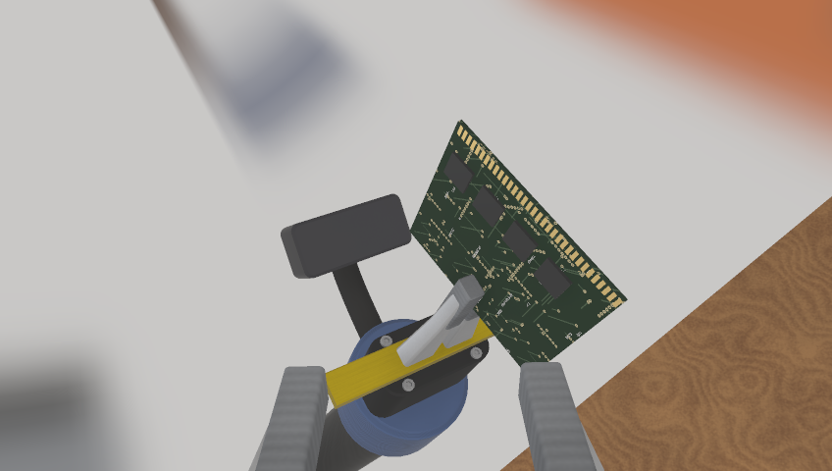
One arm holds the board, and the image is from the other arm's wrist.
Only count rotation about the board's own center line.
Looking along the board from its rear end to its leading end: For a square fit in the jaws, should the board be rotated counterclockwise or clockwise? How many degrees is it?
9.8 degrees counterclockwise

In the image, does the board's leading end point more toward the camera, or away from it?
Toward

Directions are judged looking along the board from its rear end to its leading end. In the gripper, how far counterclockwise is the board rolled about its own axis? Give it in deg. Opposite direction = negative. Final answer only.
-9.8

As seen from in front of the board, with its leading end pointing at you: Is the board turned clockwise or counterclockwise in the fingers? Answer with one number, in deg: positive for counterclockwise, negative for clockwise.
9.8
